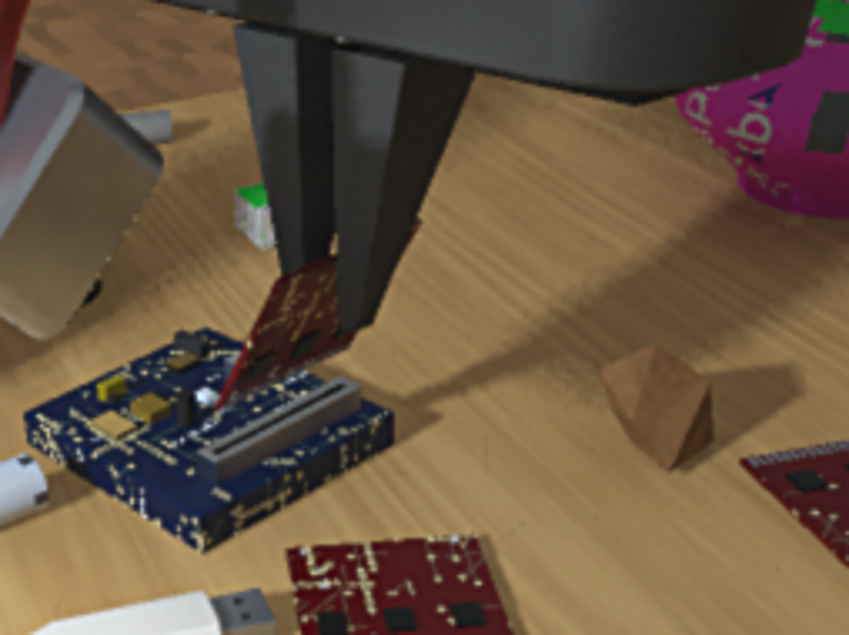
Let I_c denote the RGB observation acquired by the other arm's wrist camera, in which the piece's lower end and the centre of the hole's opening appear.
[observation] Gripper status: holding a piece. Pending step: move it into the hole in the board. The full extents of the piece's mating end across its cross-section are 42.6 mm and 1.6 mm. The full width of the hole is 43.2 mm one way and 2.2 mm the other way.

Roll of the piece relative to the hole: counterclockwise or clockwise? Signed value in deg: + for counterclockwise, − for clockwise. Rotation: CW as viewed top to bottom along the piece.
0
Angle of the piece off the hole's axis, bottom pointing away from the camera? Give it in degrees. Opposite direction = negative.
20
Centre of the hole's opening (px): [281, 416]
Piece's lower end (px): [283, 377]
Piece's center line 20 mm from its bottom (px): [313, 320]
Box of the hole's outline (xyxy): [211, 381, 348, 453]
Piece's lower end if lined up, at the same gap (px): [281, 379]
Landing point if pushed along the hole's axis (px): [283, 414]
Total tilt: 28°
